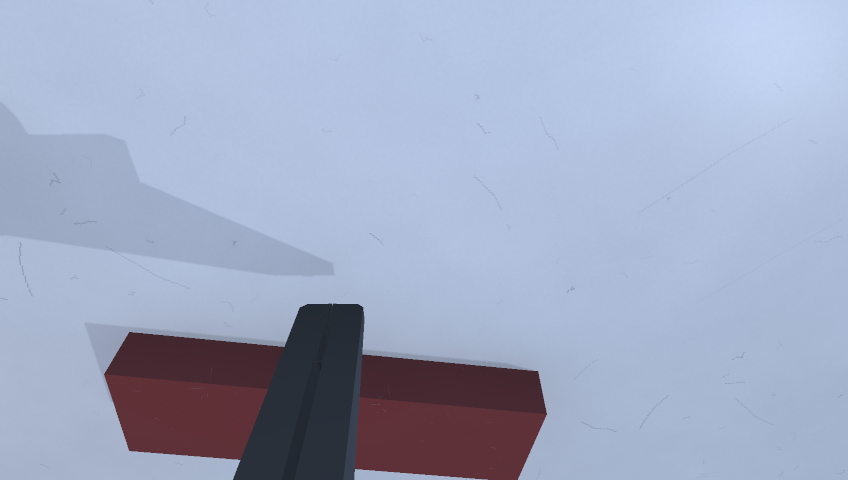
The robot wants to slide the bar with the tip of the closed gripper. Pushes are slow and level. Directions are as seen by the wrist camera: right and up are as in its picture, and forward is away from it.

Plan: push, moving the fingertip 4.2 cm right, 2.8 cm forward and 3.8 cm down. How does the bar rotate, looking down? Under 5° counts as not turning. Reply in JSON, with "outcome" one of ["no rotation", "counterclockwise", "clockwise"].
{"outcome": "clockwise"}

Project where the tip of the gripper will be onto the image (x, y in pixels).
(485, 418)

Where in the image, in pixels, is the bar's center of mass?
(333, 411)

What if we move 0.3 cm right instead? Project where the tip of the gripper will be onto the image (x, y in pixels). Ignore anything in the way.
(346, 308)
